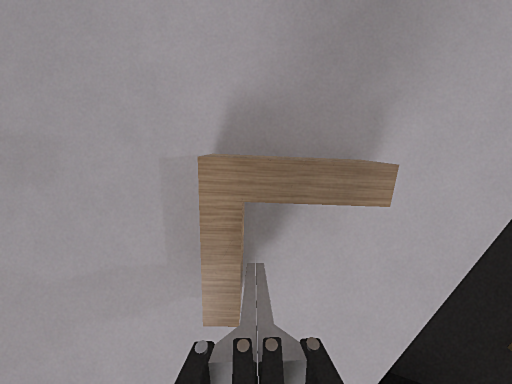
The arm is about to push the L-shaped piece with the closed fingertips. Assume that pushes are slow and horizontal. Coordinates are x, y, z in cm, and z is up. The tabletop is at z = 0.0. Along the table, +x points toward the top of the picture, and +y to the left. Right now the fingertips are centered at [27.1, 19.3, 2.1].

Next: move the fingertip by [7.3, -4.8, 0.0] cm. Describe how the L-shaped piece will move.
It slides, and turns counterclockwise by about 20° (seen from above).

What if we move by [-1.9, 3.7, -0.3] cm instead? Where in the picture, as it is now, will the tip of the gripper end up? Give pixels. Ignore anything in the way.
[201, 297]

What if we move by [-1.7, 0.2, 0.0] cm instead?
[252, 297]

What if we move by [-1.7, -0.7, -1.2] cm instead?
[265, 284]

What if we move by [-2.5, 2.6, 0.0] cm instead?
[216, 308]

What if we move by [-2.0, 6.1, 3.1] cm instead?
[136, 350]
